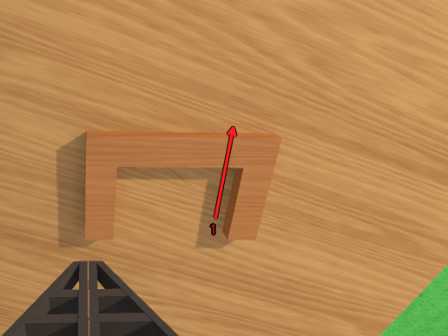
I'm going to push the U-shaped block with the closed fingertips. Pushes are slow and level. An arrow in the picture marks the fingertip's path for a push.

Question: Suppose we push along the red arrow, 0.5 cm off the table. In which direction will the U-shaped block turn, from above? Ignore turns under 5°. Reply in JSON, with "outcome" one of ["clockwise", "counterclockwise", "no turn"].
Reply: {"outcome": "counterclockwise"}

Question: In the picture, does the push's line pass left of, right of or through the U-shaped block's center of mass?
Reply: Right of it

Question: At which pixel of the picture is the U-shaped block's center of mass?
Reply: (176, 175)

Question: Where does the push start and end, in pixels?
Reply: From (215, 217) to (233, 128)
